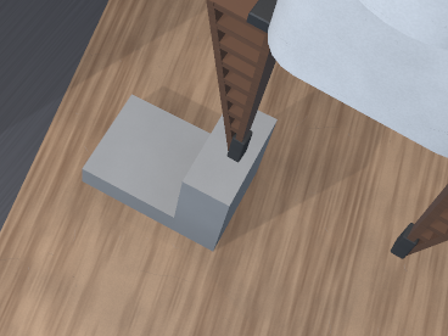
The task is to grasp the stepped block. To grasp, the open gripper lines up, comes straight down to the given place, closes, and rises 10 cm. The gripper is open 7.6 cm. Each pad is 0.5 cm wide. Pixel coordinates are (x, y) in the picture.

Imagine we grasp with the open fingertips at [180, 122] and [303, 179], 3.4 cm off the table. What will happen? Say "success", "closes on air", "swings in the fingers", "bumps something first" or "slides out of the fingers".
success
